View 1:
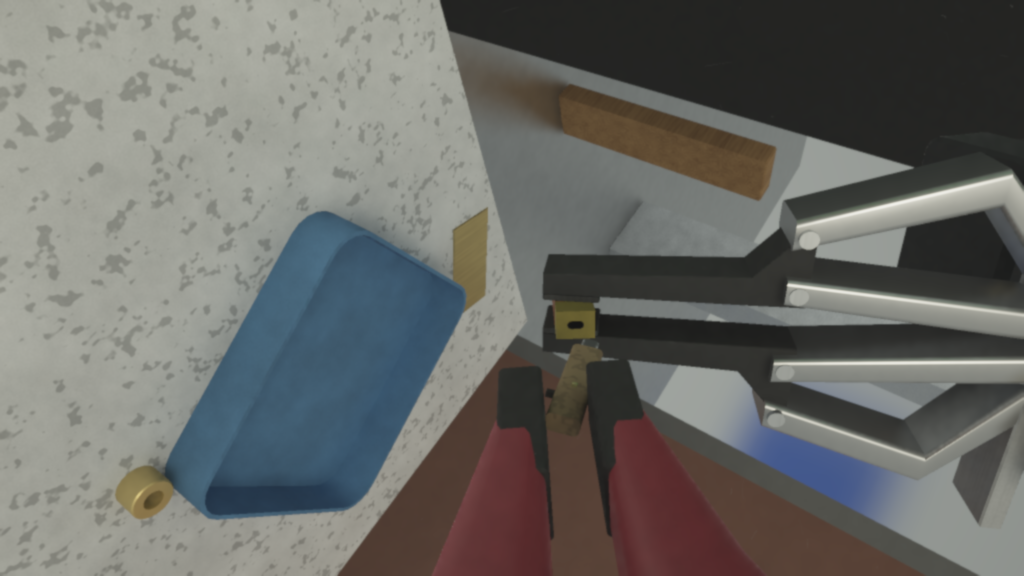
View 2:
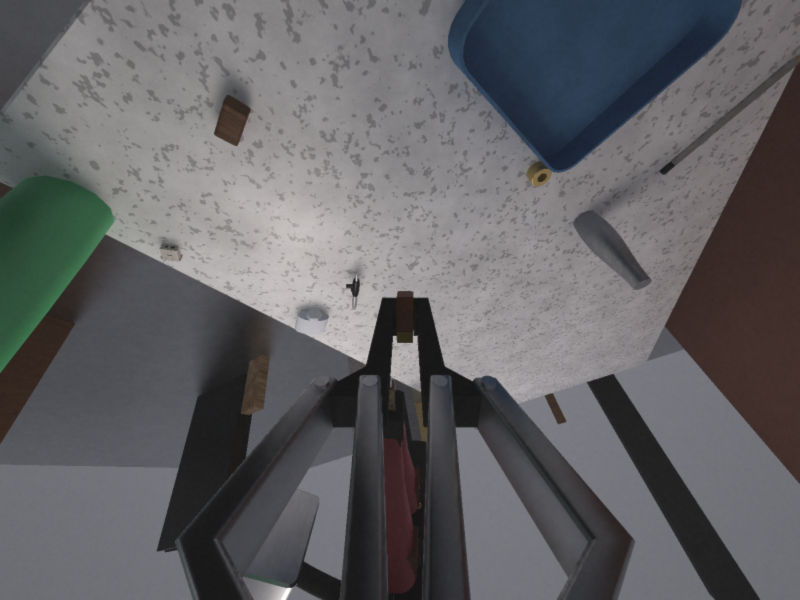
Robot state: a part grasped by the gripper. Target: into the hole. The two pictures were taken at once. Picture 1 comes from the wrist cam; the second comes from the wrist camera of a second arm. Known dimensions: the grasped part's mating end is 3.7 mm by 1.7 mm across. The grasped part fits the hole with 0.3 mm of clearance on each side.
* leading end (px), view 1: (590, 342)
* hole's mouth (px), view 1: (575, 325)
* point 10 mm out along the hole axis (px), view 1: (578, 344)
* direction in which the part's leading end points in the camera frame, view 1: [0.27, -0.42, 0.87]
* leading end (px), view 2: (390, 378)
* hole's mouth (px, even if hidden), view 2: (405, 338)
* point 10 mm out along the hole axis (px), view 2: (405, 355)
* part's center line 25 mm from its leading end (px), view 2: (391, 407)
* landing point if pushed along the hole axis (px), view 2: (389, 339)
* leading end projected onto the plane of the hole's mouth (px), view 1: (581, 298)
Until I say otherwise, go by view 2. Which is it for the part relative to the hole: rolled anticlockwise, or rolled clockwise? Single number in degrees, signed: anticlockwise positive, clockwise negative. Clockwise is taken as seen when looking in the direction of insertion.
-9
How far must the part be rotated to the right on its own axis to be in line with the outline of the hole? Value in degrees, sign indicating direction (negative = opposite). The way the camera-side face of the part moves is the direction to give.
-9
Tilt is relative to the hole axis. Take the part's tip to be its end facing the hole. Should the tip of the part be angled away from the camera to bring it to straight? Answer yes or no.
yes
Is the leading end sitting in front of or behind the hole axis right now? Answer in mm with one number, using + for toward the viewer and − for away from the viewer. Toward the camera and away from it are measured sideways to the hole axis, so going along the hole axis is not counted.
+1.1
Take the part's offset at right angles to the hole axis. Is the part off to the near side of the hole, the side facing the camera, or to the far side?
near
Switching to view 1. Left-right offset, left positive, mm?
-2.8 mm
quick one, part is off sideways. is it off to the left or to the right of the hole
to the right
